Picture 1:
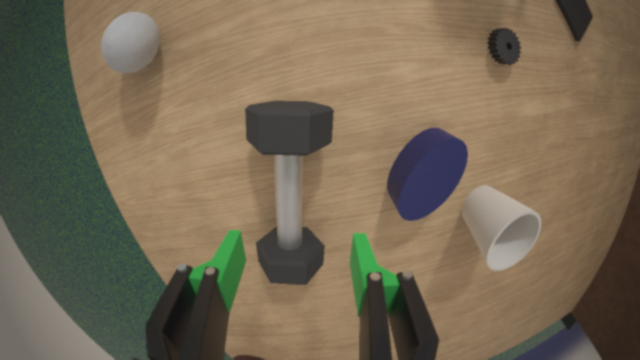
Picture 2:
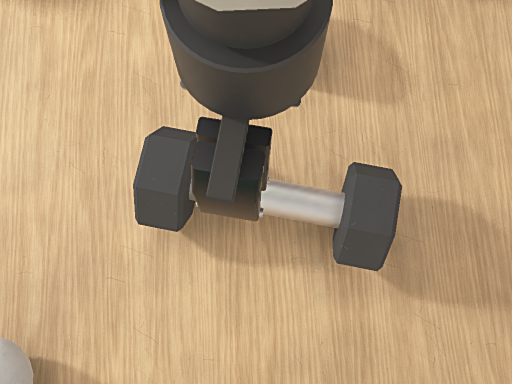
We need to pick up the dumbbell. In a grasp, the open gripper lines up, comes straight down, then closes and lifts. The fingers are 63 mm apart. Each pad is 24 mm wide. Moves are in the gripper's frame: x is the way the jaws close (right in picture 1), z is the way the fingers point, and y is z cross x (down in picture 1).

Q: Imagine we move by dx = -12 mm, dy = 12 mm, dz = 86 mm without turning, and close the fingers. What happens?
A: It's held firmly, and lifts cleanly.

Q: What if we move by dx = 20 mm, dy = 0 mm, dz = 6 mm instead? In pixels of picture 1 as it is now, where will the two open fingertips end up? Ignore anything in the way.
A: [279, 241] and [382, 241]

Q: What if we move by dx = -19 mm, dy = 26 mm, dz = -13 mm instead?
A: [218, 288] and [318, 295]

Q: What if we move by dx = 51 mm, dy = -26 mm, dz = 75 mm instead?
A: [326, 161] and [402, 163]

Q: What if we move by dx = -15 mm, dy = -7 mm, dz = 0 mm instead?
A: [218, 235] and [325, 240]

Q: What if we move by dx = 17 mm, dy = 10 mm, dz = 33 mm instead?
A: [279, 229] and [367, 230]

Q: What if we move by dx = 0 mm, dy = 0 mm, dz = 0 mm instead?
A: [244, 246] and [351, 249]
